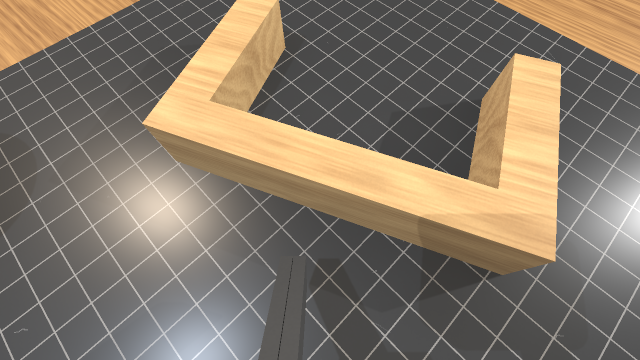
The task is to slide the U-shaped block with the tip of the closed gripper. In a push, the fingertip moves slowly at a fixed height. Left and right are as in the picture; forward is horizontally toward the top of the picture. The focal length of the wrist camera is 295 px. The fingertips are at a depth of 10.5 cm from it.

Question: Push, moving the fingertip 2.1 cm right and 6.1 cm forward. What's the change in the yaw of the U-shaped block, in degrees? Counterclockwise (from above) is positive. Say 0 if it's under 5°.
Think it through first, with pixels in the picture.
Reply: The push goes from (294, 271) to (345, 129).
In the picture, it goes mostly up.
The center of mass is at (348, 138). Projected to the push's height, it's at (350, 128).
The push's line passes through the center of mass.
Pushing up, through the center of mass, slides it with almost no turn.
Answer: 0
